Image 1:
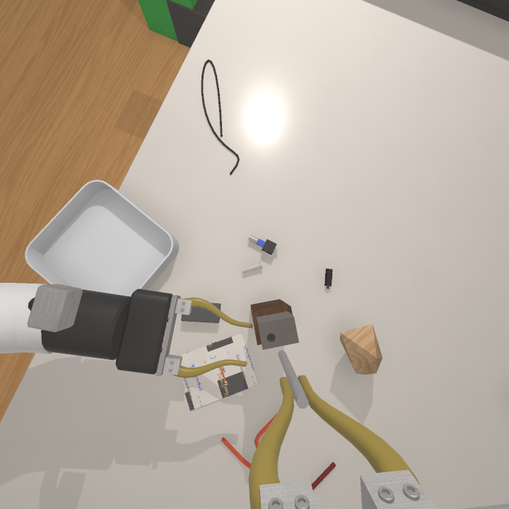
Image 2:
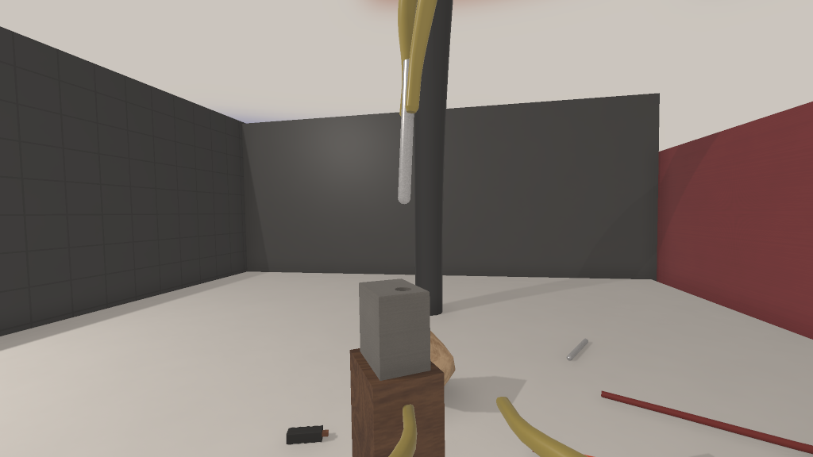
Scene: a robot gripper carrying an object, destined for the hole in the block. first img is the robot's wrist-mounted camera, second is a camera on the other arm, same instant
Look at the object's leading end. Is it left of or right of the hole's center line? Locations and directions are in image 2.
right
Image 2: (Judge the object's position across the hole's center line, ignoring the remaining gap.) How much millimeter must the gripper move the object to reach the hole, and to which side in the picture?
1.0 mm to the left
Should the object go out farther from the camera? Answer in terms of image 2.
No
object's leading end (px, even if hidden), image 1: (281, 352)
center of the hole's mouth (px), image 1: (271, 338)
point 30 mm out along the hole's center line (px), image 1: (274, 346)
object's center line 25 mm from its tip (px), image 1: (286, 365)
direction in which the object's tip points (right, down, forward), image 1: [-0.06, 0.05, 1.00]
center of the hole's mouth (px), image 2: (403, 289)
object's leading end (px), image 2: (403, 204)
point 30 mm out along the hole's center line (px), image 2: (402, 231)
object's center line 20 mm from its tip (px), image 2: (405, 165)
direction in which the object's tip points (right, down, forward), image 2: [-0.04, 1.00, 0.02]
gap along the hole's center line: 44.0 mm
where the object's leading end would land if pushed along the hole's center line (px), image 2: (405, 287)
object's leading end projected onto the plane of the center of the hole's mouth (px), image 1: (275, 339)
